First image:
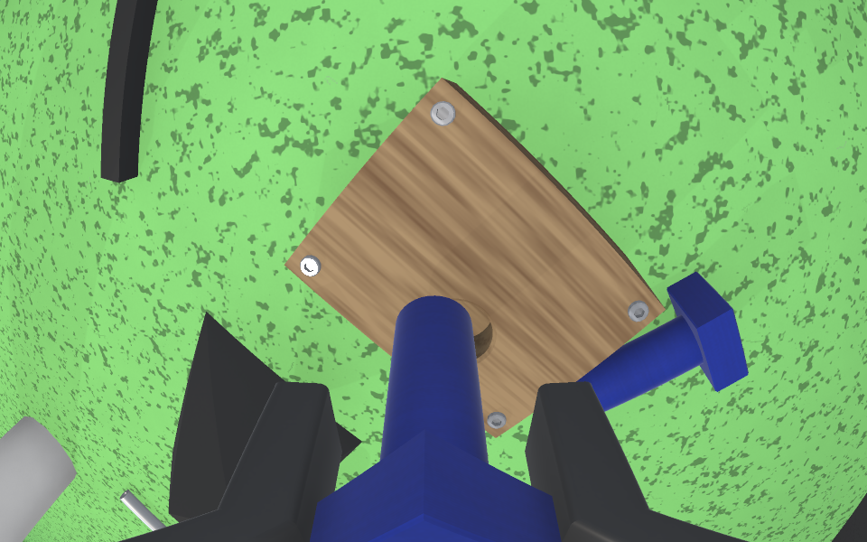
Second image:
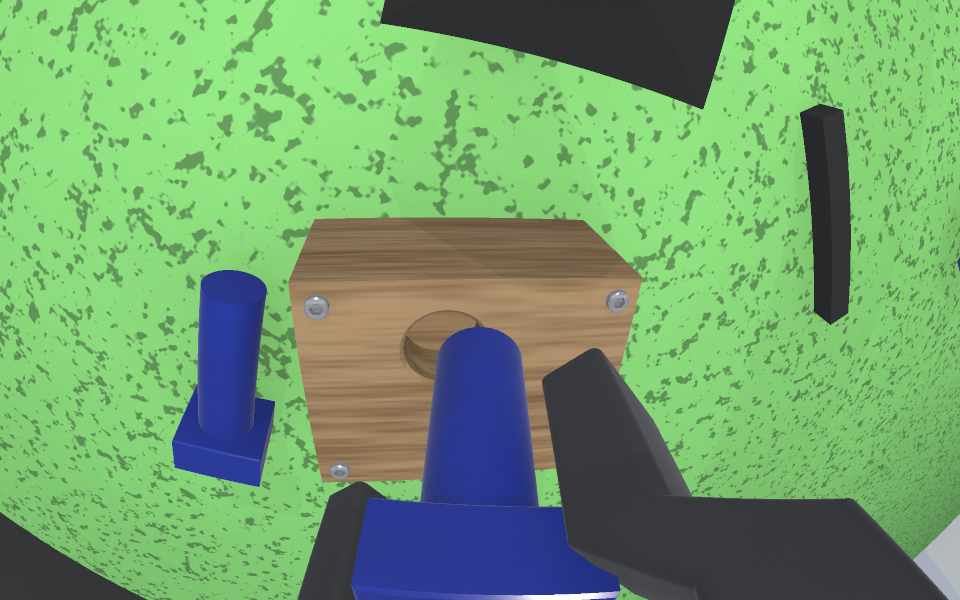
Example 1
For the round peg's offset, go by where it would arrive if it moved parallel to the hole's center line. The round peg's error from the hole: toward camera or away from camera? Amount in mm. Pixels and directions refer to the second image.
Away from camera, 1.7 mm.

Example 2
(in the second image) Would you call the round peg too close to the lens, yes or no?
No

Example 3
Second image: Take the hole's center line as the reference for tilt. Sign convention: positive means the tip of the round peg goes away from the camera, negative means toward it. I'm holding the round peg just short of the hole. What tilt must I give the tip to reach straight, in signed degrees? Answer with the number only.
-2

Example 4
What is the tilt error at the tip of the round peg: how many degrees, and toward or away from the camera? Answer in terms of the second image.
2° away from the camera

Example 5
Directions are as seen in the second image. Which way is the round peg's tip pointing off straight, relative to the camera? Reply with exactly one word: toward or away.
away

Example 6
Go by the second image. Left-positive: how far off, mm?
-6.5 mm

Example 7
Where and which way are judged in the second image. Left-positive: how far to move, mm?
6.5 mm

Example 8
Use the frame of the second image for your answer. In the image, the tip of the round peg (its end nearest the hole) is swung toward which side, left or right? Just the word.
right

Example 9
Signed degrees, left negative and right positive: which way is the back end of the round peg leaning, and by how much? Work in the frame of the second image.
-9°
